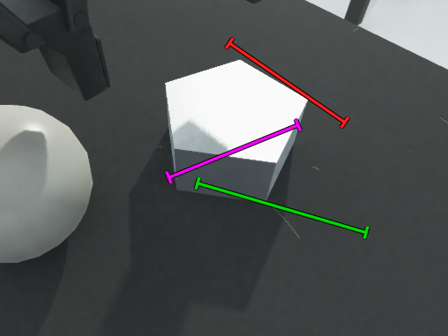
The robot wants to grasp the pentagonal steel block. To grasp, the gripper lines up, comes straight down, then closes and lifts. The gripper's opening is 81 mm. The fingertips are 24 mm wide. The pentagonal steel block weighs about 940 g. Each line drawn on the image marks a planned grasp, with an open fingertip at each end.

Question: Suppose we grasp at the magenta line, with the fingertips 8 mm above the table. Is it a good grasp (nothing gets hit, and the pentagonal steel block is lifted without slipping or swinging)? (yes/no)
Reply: yes
